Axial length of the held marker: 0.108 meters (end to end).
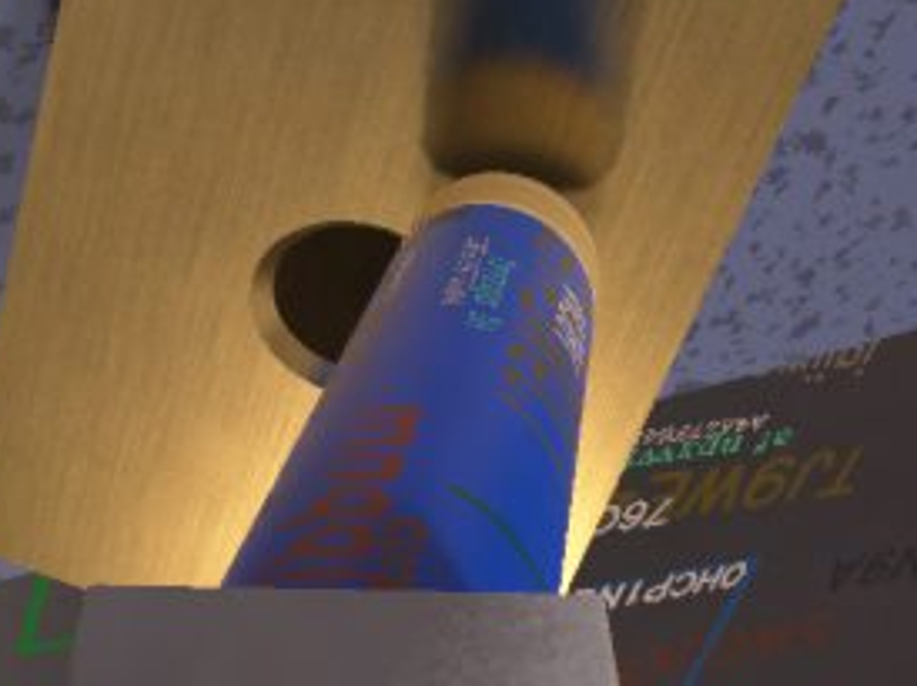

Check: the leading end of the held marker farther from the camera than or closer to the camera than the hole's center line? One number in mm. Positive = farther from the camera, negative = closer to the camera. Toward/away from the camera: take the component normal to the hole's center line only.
-12.4
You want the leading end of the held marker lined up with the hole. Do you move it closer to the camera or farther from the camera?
Farther
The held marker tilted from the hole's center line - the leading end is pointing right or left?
Right
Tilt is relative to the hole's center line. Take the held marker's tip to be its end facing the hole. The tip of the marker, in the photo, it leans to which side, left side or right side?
right
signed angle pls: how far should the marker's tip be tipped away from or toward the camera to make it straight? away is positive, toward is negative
-20°
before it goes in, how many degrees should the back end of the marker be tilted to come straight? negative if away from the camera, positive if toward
-20°
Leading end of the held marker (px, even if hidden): [501, 264]
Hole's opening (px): [357, 312]
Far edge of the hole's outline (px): [345, 381]
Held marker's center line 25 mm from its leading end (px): [466, 373]
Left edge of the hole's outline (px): [268, 291]
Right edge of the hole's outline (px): [448, 334]
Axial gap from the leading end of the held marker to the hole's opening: 4.0 mm
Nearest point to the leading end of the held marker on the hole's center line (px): [350, 341]
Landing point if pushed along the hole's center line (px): [505, 235]
